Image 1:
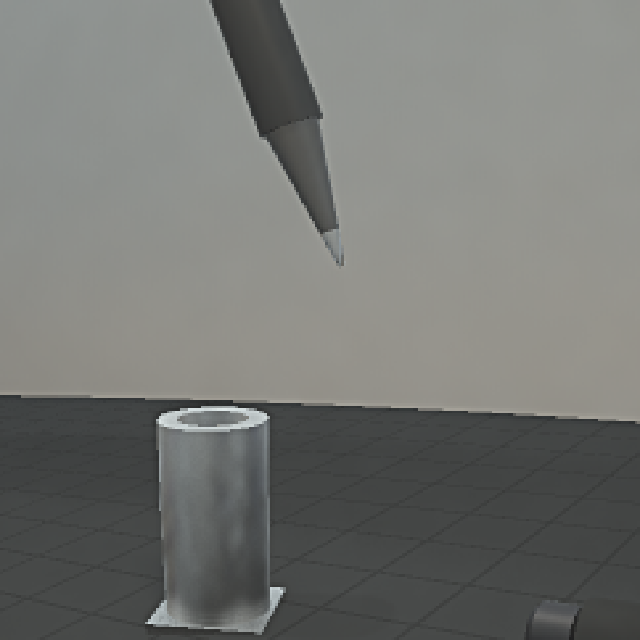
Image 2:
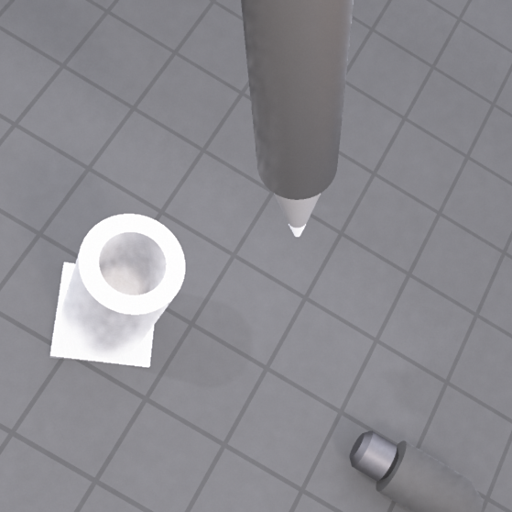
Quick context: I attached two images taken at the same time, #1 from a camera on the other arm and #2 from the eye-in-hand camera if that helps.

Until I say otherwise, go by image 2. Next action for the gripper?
Swing the gripped marker's rear end 20° right, pivoting on its leading end. Move the gripped marker 35 mm left and 2 mm up in the image. Then push it straight in.
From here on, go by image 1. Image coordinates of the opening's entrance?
[212, 418]
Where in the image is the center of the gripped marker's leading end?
[341, 266]
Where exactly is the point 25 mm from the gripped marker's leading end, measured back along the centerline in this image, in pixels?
[309, 176]
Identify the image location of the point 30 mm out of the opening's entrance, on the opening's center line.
[210, 310]
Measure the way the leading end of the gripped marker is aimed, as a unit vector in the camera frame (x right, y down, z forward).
[0.33, 0.90, 0.27]
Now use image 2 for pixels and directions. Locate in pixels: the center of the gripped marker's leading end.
[297, 233]
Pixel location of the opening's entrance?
[133, 263]
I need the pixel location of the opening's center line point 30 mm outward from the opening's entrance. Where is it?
[152, 225]
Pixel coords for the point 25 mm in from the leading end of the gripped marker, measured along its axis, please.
[297, 191]
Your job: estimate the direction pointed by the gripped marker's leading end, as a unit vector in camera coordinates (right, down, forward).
[0.00, 0.35, 0.94]
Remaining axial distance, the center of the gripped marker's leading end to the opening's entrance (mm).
42 mm
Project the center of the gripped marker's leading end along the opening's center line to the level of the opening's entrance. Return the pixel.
[249, 283]
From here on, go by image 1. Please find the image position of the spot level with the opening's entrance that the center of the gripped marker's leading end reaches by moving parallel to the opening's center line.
[340, 423]
